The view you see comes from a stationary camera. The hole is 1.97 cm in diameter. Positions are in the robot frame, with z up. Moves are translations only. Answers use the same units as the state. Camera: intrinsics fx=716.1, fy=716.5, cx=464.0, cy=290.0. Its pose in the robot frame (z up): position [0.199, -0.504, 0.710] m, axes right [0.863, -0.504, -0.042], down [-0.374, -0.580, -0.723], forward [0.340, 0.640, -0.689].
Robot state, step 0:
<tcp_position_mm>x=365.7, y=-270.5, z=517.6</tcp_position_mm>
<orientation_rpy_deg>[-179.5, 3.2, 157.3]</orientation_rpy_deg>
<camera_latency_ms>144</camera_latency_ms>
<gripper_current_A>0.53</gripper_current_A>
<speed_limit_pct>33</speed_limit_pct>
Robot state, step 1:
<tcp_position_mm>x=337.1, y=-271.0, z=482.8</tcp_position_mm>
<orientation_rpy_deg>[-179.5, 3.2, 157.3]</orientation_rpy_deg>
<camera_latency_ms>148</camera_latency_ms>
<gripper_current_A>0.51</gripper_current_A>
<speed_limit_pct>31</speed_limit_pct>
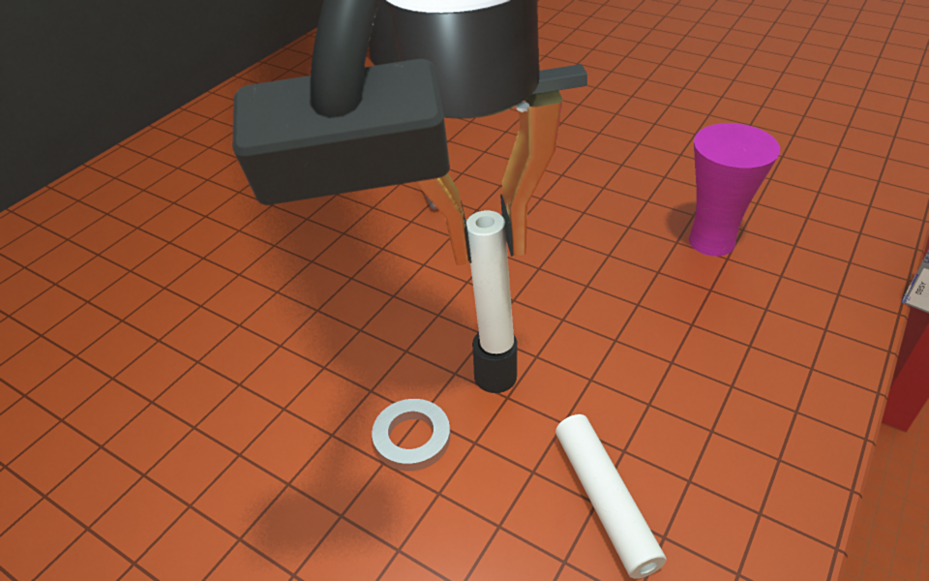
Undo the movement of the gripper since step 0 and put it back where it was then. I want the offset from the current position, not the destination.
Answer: x=28.6, y=0.5, z=34.8

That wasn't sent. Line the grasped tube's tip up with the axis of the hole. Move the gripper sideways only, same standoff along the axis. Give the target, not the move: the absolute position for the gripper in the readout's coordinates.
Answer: x=338.7, y=-266.0, z=482.8
